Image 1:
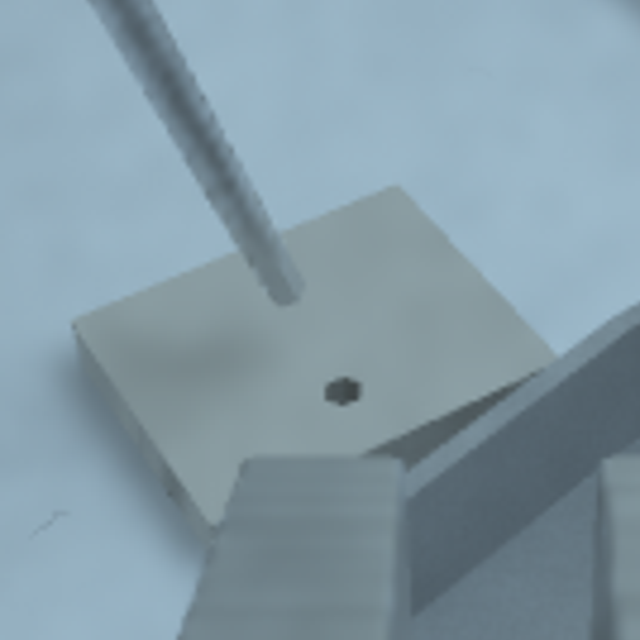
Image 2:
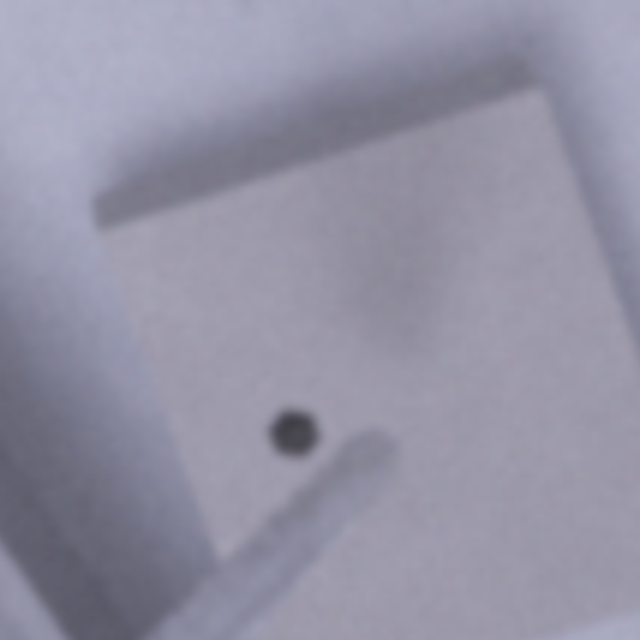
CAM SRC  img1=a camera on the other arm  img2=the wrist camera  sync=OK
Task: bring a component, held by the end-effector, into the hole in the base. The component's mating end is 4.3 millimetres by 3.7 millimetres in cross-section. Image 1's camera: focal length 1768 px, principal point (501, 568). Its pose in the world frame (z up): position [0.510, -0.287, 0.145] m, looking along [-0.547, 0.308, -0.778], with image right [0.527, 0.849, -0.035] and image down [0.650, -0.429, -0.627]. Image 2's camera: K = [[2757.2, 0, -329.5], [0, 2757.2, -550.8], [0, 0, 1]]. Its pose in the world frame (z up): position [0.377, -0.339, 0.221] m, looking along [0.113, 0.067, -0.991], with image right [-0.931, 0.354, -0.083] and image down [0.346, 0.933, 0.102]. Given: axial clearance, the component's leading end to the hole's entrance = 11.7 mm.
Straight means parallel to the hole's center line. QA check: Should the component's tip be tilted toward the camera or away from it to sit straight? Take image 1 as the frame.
The tip should be tilted 24° toward the camera.
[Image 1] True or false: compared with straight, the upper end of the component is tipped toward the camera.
True
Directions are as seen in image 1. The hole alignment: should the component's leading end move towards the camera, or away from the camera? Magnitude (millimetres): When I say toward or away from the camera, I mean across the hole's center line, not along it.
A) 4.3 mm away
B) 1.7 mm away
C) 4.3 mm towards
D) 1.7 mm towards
C
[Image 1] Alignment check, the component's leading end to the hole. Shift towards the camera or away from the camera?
Towards
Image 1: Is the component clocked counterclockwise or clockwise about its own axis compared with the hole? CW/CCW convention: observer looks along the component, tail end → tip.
Clockwise
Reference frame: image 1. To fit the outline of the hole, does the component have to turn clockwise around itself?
No
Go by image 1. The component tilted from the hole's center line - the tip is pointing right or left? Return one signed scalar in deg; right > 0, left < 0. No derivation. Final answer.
8
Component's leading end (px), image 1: (286, 290)
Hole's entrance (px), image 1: (343, 391)
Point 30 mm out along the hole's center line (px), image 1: (310, 169)
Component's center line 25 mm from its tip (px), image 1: (225, 182)
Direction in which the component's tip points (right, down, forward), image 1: [0.11, 0.24, 0.97]
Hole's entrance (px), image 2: (294, 433)
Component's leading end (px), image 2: (376, 453)
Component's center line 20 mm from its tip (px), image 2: (305, 528)
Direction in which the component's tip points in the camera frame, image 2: [0.47, 0.06, 0.88]
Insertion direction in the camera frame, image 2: [0.08, -0.10, 0.99]
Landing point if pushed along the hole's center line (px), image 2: (351, 385)
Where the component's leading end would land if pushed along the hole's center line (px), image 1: (300, 370)
